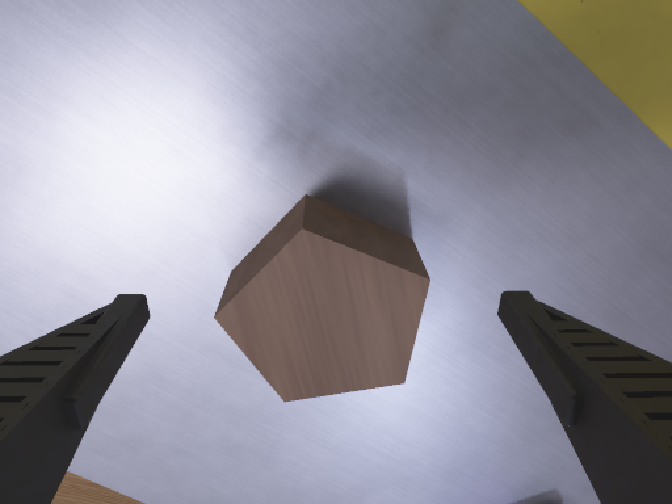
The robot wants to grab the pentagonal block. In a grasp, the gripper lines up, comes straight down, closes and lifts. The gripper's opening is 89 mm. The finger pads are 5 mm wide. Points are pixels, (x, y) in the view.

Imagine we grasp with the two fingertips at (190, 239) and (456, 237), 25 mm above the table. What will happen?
It slips out as the fingers close.
